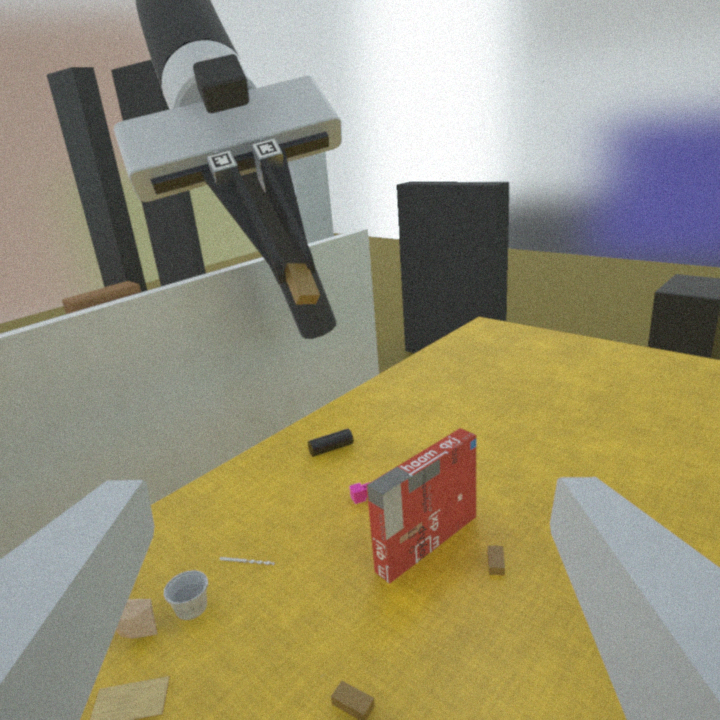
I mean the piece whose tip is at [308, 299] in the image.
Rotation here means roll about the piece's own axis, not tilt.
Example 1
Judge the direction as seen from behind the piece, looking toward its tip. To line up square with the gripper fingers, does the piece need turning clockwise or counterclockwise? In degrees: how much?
clockwise, 23°

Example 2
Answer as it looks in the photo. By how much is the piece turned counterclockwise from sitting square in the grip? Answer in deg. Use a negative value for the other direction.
-23

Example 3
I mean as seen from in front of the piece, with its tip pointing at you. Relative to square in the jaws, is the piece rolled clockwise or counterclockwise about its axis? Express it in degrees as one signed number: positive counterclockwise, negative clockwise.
-23

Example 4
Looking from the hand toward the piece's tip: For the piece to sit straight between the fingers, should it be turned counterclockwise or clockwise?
clockwise

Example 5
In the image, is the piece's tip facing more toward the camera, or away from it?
toward
